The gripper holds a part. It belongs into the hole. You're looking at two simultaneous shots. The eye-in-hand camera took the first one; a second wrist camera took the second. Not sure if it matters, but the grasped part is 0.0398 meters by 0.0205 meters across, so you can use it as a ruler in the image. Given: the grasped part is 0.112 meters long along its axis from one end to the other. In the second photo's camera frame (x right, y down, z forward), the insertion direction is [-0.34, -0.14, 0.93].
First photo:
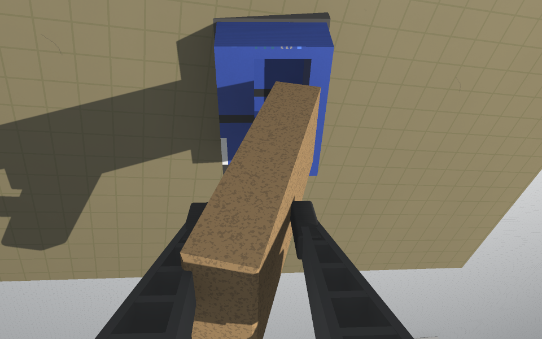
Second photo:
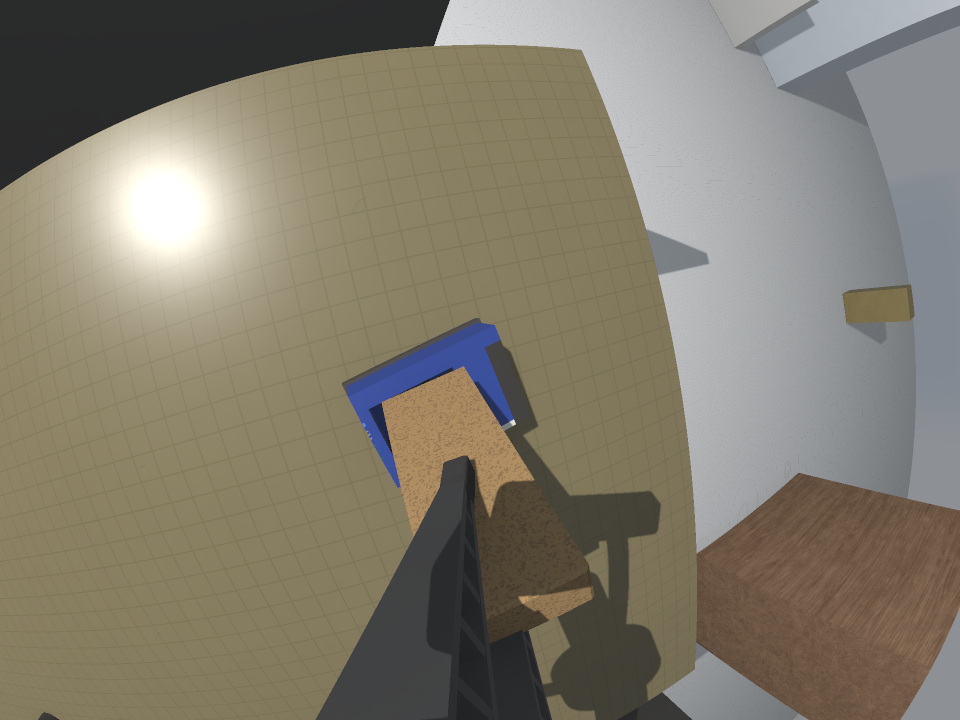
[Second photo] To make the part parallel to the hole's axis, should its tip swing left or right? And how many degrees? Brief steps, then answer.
Tip at [429, 400]
50 mm back along its center line: [459, 471]
If it were straight, that would be at [463, 433]
The difference has a component of 2.3 px left
At about 2.73 px/mm, that's 2.3 / 2.73 = 0.8 mm
Its back end leans asin(0.8 / 50) = 1° that way, so its tip points right
Answer: 1° left

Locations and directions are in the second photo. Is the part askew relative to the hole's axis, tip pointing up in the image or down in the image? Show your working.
Tip at [429, 400]
50 mm back along its center line: [459, 471]
If it were straight, that would be at [463, 433]
The difference has a component of 39.6 px down in the image
At about 2.63 px/mm, that's 39.6 / 2.63 = 15.1 mm
Its back end leans asin(15.1 / 50) = 18° that way, so its tip points up in the image
Answer: Up

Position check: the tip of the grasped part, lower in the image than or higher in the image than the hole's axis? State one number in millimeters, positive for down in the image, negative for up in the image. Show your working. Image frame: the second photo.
Tip at [429, 400], hole at [422, 411]
Gap along the axis ≈ 10.9 mm
Pushed straight in, it lands at [424, 395]
Its miss has a component of 15.8 px up in the image
Scale that way ≈ 2.0 px/mm
Offset = 15.8 / 2.0 = 7.9 mm
Answer: -7.9

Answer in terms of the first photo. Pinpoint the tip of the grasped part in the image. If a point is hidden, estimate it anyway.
[295, 122]

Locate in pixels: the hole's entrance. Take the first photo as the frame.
[280, 100]

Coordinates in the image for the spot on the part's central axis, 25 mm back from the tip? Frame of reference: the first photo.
[285, 149]

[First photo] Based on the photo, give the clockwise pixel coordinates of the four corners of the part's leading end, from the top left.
[279, 83], [318, 88], [311, 157], [275, 152]

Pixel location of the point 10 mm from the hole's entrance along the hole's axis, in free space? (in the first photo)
[282, 113]

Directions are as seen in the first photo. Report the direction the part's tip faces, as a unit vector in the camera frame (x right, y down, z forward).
[0.23, -0.55, 0.80]

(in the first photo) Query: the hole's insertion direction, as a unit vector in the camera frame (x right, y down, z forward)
[-0.04, -0.68, 0.73]

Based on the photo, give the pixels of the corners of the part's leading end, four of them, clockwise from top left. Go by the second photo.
[384, 401], [461, 368], [473, 399], [400, 431]

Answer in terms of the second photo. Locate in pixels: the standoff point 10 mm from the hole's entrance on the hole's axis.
[426, 416]

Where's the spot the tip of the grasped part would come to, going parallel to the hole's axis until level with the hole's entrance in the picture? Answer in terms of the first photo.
[293, 108]
